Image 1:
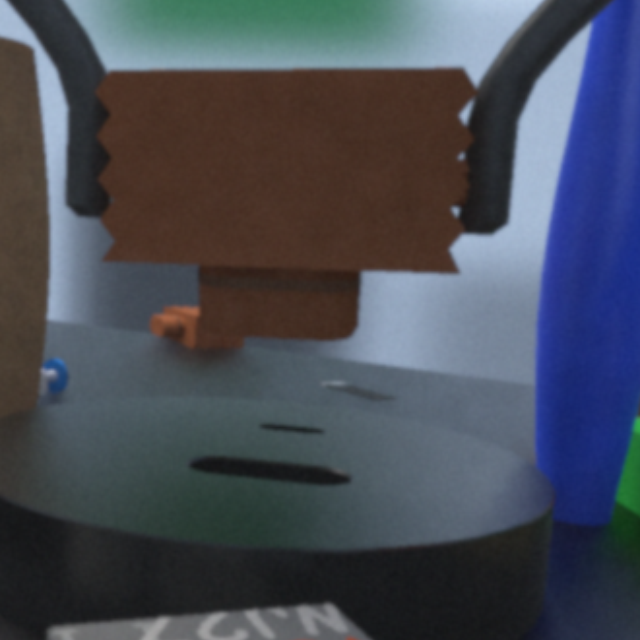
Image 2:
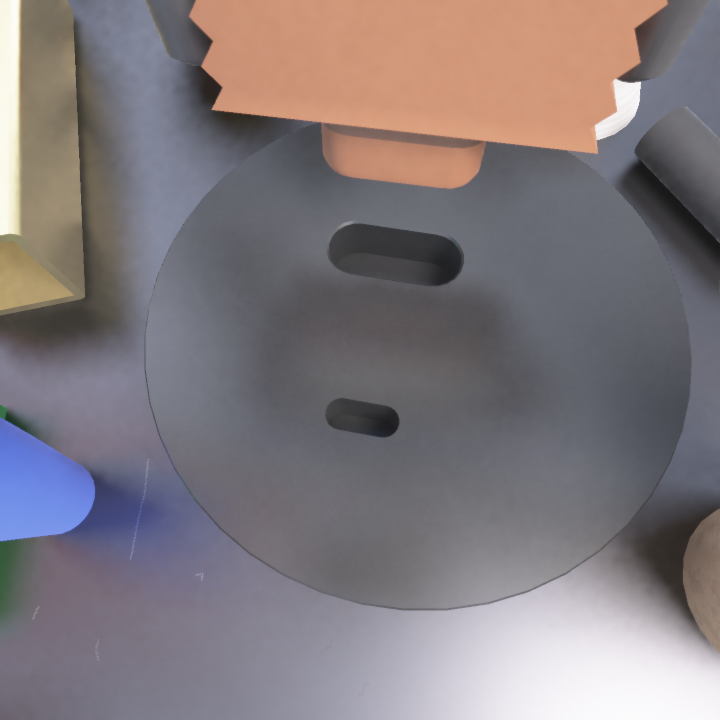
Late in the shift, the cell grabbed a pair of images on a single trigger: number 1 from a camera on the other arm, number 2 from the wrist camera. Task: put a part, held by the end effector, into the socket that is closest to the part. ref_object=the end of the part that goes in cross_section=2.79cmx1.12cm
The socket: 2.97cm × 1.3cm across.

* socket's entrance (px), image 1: [268, 469]
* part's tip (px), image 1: [276, 330]
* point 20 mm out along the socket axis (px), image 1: [275, 361]
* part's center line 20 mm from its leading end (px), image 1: [280, 215]
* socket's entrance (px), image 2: [394, 252]
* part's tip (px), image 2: [400, 162]
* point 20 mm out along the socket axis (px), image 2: [397, 195]
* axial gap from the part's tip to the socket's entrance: 26 mm
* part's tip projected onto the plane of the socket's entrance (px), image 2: [395, 242]
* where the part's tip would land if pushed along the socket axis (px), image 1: [267, 473]

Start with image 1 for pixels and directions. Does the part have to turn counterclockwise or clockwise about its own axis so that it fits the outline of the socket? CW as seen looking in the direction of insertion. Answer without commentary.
clockwise

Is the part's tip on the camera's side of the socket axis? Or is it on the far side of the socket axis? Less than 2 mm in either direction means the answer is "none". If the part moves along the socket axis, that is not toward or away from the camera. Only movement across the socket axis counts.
camera's side

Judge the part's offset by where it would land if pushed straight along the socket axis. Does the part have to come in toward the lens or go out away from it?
out

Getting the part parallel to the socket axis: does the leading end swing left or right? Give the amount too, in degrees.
2 degrees left

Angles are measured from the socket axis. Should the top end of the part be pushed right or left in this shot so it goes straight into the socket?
Right.

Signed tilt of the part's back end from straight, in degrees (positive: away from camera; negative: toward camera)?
-10°

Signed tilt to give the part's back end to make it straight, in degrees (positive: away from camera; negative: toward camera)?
+10°

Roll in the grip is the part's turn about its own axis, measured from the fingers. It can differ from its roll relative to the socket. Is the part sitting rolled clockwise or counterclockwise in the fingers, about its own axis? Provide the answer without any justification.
clockwise
